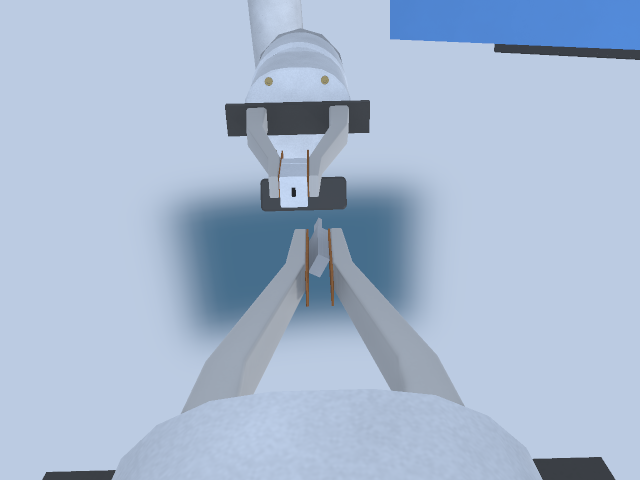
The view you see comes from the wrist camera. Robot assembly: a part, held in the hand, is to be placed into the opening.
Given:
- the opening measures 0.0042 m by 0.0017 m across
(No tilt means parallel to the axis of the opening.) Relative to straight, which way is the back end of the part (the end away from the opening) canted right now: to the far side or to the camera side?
Camera side

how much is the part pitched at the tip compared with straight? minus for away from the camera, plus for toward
-4°

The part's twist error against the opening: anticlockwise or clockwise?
The twist error is clockwise.

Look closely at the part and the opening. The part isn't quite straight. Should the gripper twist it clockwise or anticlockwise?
anticlockwise

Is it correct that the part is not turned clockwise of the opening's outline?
No

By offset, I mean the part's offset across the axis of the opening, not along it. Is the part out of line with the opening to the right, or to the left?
right

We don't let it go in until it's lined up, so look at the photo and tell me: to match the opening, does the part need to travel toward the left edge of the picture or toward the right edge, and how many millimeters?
Toward the left edge, 10.1 mm

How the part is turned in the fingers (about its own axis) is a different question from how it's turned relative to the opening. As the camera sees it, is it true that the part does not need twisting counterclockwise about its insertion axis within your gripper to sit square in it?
No

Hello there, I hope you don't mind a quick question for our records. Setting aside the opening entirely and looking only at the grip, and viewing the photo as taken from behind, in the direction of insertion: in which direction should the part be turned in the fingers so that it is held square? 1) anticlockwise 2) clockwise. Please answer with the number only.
1
